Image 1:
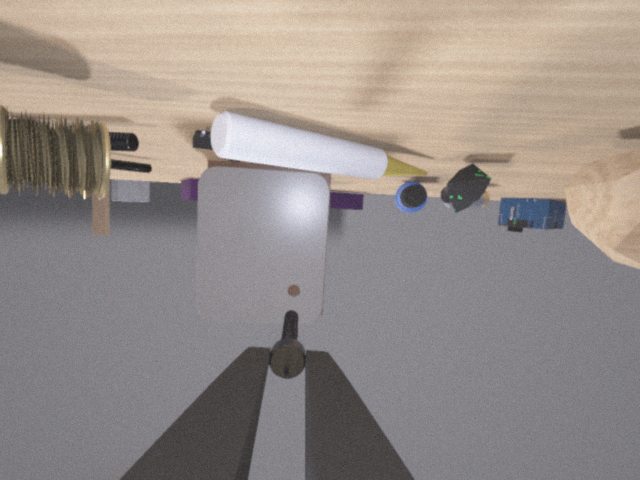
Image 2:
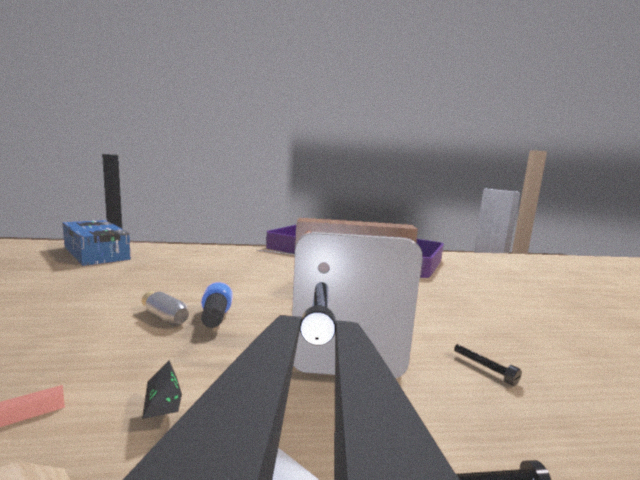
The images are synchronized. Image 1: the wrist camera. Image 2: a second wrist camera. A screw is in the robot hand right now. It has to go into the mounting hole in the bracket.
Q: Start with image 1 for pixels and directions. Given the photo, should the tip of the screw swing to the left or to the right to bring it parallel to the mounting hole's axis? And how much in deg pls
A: 0.1° left
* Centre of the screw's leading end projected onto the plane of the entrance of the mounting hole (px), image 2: (324, 264)
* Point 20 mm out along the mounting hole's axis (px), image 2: (322, 279)
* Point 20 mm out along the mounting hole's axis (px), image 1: (292, 301)
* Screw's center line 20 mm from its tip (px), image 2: (320, 305)

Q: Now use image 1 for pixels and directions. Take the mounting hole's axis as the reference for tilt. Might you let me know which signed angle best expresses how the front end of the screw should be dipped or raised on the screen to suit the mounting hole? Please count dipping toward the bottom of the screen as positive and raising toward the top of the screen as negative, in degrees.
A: +1.5°

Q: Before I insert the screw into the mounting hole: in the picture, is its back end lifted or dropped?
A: Dropped
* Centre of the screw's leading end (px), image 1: (291, 316)
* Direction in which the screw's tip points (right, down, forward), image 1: [-0.05, -0.13, 0.99]
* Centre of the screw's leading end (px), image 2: (321, 288)
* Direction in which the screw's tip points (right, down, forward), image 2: [0.04, -0.17, 0.98]
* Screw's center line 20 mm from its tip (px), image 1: (289, 335)
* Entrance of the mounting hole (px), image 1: (293, 290)
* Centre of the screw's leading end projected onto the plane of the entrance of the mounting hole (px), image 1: (293, 293)
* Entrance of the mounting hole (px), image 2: (323, 268)

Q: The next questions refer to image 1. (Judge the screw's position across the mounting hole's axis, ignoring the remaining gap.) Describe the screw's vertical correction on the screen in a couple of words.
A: Move it up

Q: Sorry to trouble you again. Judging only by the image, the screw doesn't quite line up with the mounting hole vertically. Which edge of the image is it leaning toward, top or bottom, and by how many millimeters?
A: Bottom, 1.7 mm
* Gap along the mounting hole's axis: 36.9 mm
